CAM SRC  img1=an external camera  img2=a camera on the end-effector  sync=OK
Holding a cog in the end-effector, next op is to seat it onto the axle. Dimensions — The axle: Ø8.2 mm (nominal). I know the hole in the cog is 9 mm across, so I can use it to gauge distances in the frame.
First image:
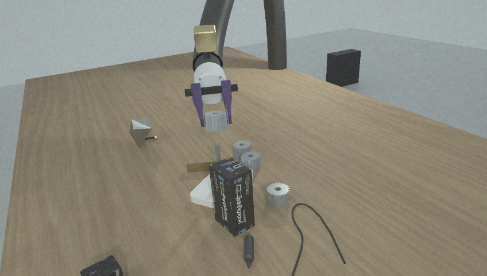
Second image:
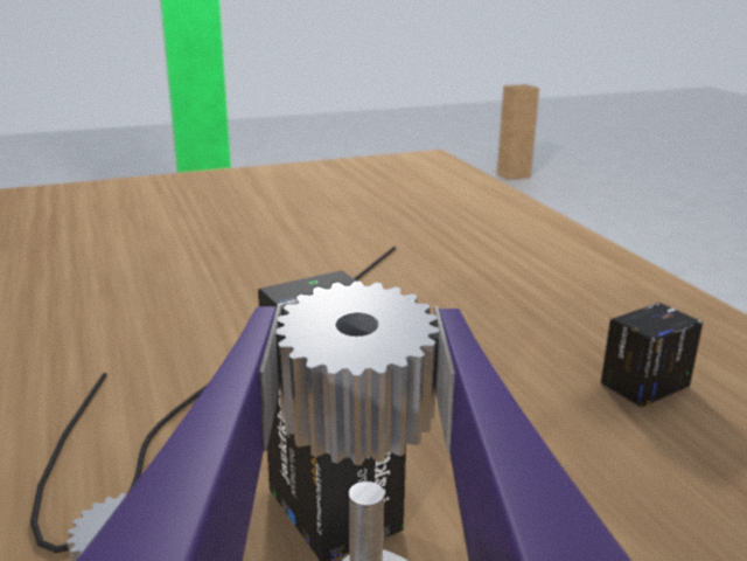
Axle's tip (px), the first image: x=216, y=143
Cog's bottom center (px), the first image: x=216, y=128
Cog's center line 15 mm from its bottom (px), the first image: x=215, y=118
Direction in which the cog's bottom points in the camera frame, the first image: [0.06, 0.95, 0.32]
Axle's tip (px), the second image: x=366, y=493
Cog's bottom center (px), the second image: x=358, y=409
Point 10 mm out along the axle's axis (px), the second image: x=366, y=458
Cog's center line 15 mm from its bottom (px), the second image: x=357, y=354
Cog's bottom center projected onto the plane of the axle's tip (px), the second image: x=358, y=496
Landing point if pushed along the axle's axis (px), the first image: x=218, y=143
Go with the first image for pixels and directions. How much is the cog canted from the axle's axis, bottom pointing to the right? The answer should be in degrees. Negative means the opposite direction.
-1
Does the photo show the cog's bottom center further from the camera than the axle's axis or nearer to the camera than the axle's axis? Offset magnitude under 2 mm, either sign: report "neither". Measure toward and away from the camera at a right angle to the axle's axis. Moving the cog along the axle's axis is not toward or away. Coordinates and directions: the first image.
neither
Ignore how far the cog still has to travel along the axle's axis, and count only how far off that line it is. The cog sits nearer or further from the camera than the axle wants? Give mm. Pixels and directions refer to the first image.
Further, 1.2 mm.
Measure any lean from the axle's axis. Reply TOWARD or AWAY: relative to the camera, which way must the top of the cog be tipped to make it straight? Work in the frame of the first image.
TOWARD
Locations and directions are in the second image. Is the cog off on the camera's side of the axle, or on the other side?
the camera's side
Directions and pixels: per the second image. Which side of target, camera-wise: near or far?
Near.
